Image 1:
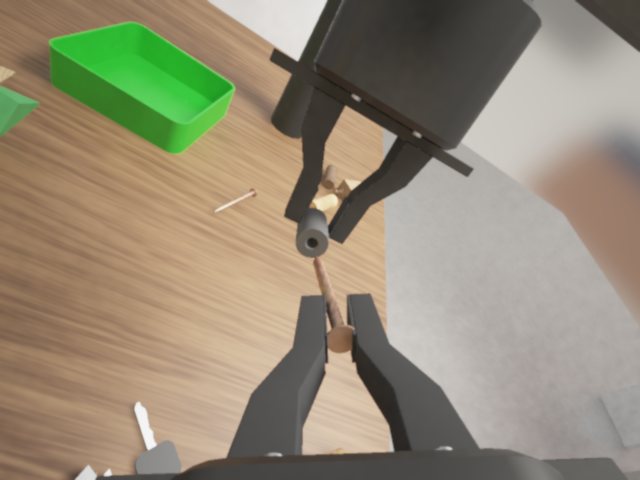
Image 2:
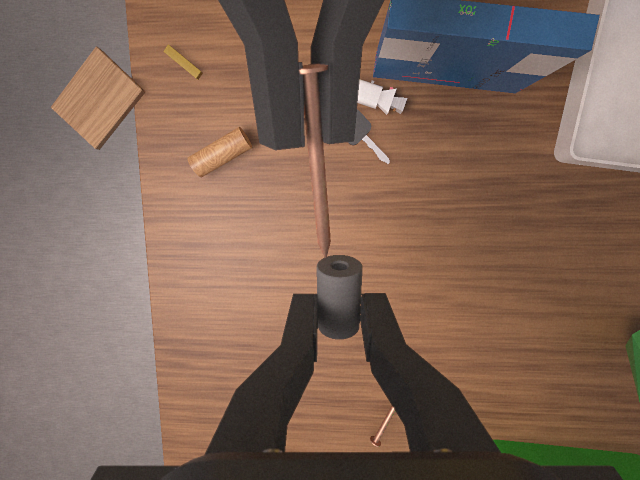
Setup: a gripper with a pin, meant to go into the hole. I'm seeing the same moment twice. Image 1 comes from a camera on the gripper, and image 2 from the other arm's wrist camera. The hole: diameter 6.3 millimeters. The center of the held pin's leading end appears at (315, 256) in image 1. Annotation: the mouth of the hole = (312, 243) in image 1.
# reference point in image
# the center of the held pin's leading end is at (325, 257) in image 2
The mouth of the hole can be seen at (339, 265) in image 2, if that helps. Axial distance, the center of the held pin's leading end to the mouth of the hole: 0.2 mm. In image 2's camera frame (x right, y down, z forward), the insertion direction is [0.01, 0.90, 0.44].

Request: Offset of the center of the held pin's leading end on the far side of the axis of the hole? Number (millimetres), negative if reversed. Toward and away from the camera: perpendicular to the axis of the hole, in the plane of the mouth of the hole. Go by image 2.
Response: 6

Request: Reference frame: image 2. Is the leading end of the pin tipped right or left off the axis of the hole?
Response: right

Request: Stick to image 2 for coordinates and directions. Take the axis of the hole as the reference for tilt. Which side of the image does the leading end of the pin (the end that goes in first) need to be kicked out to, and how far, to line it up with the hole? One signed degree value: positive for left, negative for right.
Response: 4°

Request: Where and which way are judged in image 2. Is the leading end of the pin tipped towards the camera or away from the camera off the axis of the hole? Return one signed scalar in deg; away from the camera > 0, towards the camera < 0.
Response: 8
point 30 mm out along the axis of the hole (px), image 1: (312, 273)
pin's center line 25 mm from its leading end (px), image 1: (322, 277)
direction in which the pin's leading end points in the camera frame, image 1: [-0.14, -0.37, 0.92]
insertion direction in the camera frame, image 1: [-0.02, -0.46, 0.89]
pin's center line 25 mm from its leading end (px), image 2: (320, 205)
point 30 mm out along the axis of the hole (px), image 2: (340, 194)
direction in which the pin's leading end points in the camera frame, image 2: [0.08, 0.83, 0.56]
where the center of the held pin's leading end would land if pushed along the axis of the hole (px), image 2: (325, 258)
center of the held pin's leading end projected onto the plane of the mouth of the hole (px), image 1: (315, 256)
